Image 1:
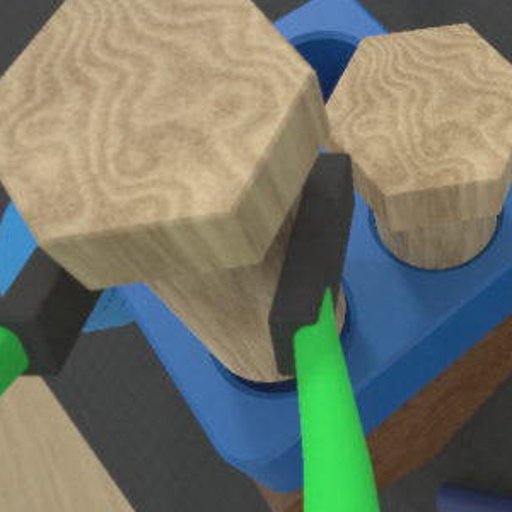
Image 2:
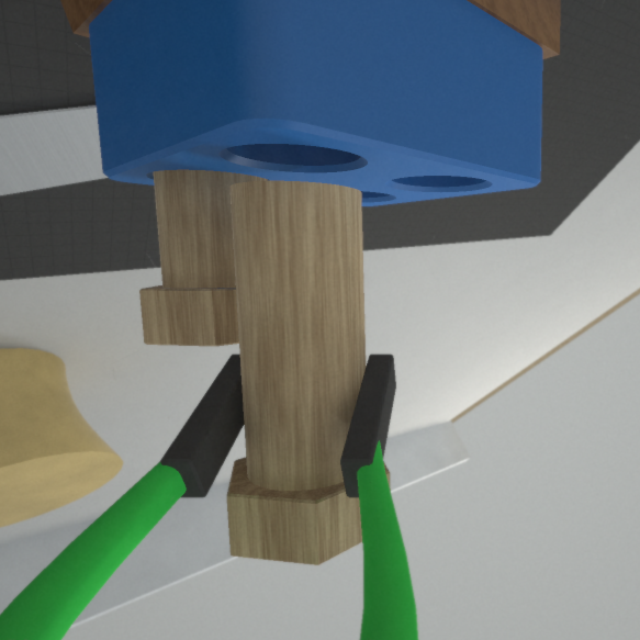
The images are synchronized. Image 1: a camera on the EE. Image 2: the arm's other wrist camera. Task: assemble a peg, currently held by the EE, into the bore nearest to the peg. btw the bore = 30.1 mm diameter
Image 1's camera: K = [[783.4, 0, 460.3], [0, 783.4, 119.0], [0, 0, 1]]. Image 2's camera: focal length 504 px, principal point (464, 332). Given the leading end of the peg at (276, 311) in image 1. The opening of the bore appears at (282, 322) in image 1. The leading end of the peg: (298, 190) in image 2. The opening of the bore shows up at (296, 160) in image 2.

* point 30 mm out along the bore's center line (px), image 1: (251, 273)
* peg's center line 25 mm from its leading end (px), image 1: (250, 268)
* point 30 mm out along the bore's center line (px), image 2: (302, 287)
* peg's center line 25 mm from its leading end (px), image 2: (302, 295)
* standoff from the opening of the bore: 7.0 mm
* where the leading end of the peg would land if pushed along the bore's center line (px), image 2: (296, 160)
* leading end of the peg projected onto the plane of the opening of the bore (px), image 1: (282, 321)

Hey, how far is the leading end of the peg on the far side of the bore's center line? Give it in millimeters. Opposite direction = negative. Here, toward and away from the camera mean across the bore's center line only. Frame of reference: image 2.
+0.2
